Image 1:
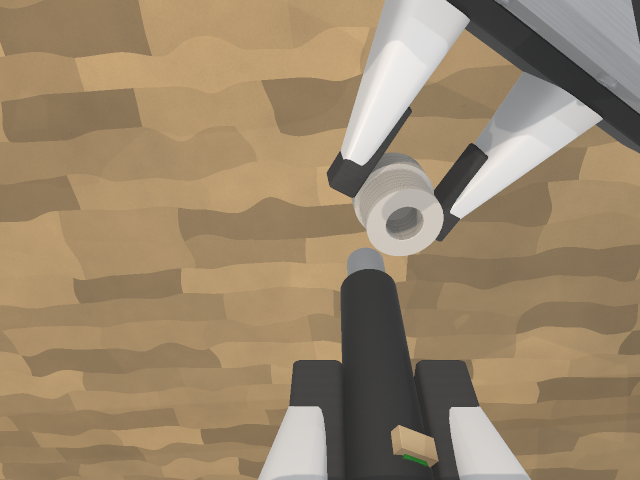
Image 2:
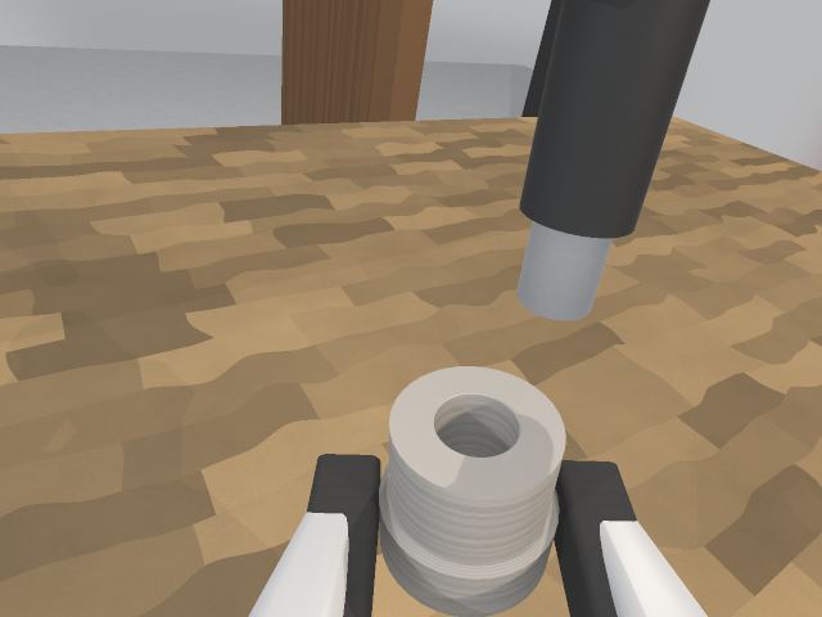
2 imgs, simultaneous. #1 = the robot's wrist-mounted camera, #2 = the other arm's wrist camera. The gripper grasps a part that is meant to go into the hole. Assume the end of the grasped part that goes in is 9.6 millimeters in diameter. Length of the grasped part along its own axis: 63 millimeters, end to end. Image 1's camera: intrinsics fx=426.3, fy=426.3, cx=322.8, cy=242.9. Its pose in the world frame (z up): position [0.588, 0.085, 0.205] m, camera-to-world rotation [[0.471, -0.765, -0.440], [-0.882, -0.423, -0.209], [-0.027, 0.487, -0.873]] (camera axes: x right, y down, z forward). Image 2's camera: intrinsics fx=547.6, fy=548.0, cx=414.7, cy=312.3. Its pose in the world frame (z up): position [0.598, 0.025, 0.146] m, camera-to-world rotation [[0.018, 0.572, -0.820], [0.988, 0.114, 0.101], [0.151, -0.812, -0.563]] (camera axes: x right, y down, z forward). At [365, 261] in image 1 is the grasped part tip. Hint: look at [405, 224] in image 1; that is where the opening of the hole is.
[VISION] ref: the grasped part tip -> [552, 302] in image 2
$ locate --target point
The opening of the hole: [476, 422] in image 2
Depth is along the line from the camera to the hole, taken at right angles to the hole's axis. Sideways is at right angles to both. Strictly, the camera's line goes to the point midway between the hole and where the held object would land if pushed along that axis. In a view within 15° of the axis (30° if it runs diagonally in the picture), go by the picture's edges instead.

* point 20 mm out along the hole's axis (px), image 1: [425, 265]
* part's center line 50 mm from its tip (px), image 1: [384, 441]
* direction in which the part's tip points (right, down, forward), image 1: [0.02, -0.56, 0.83]
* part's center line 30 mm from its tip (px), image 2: [622, 44]
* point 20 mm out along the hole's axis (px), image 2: [492, 287]
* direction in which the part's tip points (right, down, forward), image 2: [-0.10, 0.85, 0.51]
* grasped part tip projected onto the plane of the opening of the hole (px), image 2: [538, 372]
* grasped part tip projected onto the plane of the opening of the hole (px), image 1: [358, 237]

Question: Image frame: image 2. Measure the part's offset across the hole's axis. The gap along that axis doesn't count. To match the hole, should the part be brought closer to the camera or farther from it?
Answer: Closer

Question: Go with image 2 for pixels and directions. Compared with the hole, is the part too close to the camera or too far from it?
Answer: Too far

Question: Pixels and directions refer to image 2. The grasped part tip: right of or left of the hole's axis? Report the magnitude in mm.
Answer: right, 7 mm

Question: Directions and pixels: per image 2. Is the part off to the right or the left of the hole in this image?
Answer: The right

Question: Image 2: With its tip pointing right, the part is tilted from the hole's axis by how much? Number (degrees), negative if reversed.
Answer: -4

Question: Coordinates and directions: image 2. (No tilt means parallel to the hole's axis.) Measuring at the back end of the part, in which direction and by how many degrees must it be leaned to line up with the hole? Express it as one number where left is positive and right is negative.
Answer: +4°

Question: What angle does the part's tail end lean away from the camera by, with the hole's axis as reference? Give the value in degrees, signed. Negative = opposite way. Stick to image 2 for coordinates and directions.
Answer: 4
